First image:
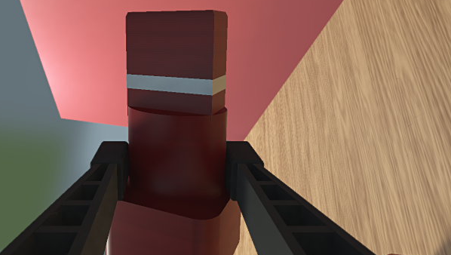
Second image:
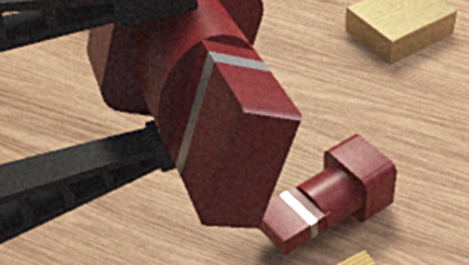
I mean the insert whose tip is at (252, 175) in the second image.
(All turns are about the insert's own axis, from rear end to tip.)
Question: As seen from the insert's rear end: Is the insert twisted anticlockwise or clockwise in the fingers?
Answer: Anticlockwise
